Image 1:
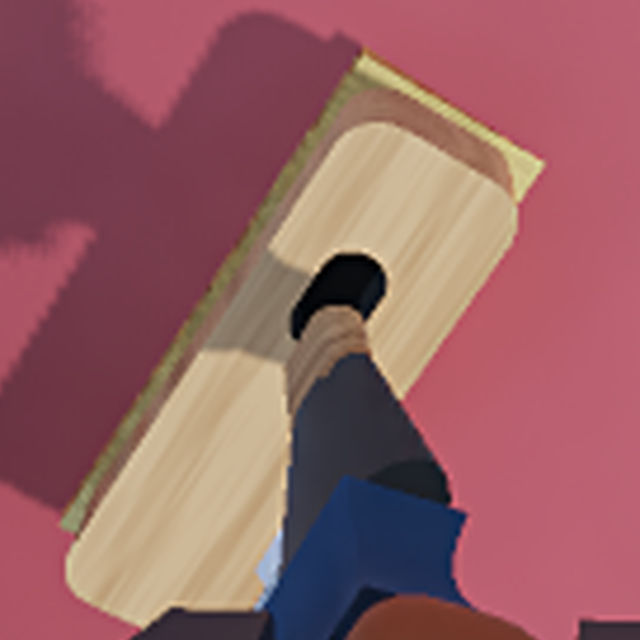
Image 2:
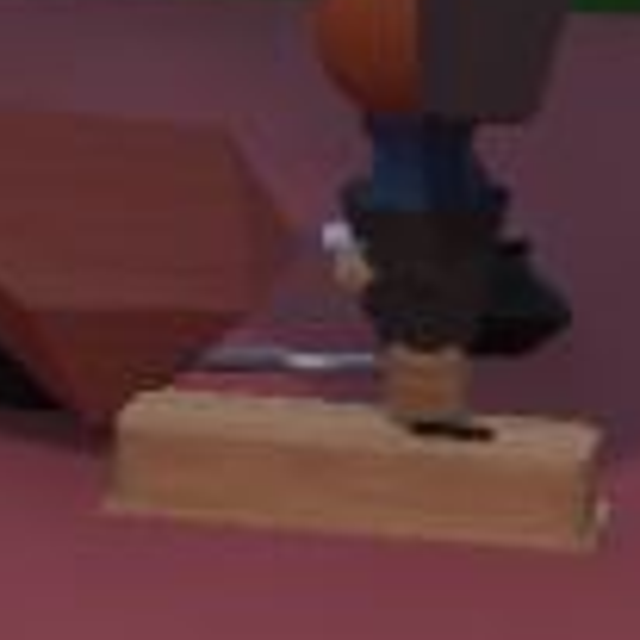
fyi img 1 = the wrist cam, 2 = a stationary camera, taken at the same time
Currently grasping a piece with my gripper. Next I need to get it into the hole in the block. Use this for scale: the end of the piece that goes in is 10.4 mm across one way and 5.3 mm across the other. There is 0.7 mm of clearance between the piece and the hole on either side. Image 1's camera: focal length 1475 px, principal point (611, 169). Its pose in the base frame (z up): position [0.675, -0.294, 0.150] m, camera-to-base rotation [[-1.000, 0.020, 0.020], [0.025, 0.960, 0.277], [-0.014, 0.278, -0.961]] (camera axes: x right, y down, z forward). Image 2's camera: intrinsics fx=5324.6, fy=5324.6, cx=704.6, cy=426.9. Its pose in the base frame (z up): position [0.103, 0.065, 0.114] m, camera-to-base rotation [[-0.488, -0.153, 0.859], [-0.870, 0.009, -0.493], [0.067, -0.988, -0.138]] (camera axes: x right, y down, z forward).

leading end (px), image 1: (323, 347)
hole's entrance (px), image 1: (338, 303)
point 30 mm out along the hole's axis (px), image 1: (312, 473)
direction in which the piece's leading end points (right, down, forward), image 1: [-0.26, -0.46, 0.85]
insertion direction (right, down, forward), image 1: [-0.11, -0.35, 0.93]
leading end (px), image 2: (427, 407)
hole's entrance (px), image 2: (452, 431)
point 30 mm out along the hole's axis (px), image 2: (460, 204)
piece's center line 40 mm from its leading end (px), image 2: (423, 121)
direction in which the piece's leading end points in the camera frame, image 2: [-0.01, 0.89, 0.46]
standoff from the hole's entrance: 3 mm
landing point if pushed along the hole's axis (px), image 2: (426, 431)
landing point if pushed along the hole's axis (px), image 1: (326, 332)

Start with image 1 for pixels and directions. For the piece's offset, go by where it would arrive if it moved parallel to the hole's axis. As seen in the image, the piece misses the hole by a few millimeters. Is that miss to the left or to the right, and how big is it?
To the left, 1 mm

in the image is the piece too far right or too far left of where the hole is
too far left

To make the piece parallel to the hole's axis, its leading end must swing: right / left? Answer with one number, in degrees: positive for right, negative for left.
10.3

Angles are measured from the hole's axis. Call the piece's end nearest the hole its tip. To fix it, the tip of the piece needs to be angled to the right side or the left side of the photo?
It needs to be angled to the right side.

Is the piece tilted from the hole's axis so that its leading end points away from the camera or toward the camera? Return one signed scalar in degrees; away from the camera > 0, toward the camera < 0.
-5.2

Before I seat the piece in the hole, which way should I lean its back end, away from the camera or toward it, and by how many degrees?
Toward the camera, by 5.2 degrees.

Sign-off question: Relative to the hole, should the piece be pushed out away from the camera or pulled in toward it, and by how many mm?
In toward the camera, 3 mm

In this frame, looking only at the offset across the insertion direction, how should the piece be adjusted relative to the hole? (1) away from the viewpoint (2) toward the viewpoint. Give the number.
2

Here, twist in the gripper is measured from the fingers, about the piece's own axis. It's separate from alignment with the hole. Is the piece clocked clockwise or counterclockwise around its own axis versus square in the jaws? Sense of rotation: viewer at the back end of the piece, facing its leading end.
clockwise

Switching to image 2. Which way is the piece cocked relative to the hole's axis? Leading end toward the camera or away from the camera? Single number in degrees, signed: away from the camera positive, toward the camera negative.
11.3

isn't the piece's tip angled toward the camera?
no
